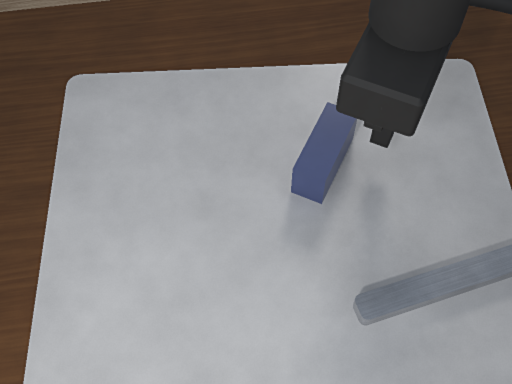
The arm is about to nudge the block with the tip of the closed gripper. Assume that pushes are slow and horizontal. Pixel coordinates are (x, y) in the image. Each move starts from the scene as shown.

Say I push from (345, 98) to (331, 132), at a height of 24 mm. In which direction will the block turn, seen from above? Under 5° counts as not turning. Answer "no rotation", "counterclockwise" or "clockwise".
no rotation

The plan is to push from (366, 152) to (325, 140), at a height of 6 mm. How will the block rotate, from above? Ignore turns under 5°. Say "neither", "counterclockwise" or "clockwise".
counterclockwise

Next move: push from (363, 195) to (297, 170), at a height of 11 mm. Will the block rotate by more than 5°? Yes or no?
Yes

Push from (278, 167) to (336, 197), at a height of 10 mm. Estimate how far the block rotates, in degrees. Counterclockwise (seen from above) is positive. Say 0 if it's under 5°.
50

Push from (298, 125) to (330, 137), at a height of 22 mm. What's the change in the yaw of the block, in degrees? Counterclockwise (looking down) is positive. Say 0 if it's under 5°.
-25

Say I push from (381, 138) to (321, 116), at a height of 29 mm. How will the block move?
It slides, and turns counterclockwise by about 45° (seen from above).

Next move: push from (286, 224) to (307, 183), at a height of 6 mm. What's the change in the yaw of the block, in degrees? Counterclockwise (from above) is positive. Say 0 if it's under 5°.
0

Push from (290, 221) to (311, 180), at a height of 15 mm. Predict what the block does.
It slides along with almost no turn.

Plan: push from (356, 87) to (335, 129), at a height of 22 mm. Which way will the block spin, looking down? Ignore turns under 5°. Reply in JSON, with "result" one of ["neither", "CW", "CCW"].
{"result": "neither"}

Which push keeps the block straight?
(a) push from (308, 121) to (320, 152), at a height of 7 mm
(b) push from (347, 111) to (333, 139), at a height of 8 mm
(b)
